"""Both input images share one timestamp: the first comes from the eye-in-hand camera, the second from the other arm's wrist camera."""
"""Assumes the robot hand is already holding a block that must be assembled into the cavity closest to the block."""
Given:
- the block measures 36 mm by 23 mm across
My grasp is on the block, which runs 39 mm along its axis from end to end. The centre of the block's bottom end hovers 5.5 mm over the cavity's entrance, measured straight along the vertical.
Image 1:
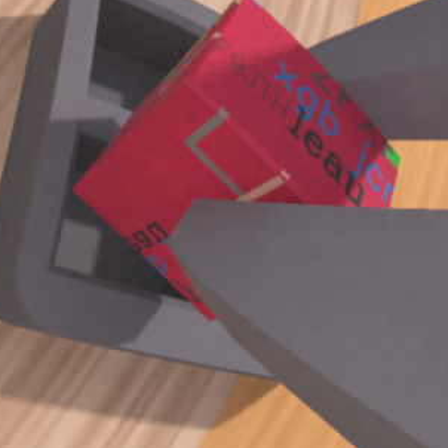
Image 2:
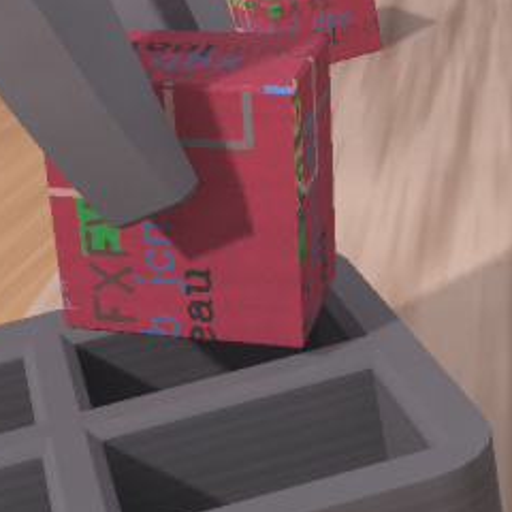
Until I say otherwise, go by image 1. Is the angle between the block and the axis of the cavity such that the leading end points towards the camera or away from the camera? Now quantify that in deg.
away, 2.3°

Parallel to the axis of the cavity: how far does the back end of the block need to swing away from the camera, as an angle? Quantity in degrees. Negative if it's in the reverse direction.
2.3

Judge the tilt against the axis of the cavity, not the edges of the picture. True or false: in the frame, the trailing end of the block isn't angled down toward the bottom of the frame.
True

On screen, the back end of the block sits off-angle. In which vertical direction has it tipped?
Up

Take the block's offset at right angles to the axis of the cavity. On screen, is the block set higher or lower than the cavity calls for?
higher

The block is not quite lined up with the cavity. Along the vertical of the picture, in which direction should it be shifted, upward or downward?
Downward

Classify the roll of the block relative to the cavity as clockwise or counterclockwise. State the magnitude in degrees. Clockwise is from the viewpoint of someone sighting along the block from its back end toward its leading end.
clockwise, 28.5°

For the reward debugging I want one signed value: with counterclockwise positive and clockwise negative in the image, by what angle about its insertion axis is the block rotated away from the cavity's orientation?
-28.5°

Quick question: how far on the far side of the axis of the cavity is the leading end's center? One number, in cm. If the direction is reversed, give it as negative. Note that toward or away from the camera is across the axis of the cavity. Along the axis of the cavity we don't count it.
0.0
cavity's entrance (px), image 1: (158, 222)
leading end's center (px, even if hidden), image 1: (172, 213)
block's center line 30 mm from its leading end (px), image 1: (273, 150)
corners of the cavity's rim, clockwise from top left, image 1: (85, 129), (235, 187), (219, 308), (58, 264)
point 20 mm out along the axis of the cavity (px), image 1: (224, 205)
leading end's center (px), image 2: (204, 302)
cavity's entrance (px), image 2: (205, 334)
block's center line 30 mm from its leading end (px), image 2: (189, 117)
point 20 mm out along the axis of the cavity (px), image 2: (180, 213)
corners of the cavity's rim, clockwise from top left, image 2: (71, 334), (306, 273), (352, 333), (90, 403)
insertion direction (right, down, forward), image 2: [0.19, 0.92, 0.35]
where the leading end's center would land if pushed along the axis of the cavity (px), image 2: (211, 335)
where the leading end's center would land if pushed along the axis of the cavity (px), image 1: (156, 217)

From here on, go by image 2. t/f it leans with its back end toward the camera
true

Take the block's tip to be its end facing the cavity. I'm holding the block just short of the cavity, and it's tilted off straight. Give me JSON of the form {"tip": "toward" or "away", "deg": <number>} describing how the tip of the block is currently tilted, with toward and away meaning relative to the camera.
{"tip": "away", "deg": 5.8}
